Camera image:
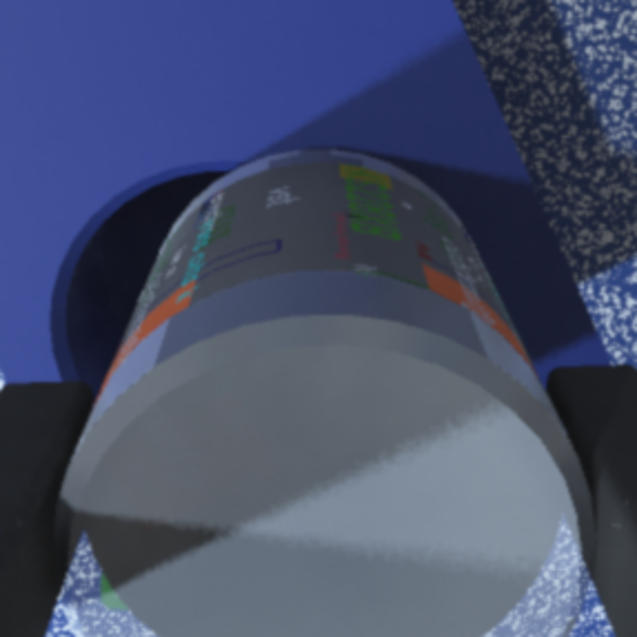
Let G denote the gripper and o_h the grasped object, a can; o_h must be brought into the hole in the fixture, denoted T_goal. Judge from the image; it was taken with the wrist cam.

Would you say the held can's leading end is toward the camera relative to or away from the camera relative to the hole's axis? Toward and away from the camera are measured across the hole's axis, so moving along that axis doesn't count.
toward

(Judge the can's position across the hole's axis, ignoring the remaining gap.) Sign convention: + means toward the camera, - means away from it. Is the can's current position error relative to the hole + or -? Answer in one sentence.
The error is +.

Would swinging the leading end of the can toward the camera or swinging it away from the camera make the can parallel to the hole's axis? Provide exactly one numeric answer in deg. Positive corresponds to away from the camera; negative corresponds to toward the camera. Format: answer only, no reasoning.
1

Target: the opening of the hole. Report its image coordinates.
(229, 333)

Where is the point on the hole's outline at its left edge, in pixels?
(62, 320)

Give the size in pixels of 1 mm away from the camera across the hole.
5.6

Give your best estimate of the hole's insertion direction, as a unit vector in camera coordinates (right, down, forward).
[-0.02, -0.29, 0.96]

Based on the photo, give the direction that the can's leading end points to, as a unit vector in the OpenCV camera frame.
[-0.02, -0.30, 0.95]

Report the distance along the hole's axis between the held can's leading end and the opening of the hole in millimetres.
0 mm

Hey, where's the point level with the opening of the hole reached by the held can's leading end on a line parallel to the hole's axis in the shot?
(318, 304)

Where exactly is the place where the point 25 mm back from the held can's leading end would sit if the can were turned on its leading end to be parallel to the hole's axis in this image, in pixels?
(320, 379)

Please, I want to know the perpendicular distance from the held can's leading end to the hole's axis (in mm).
15
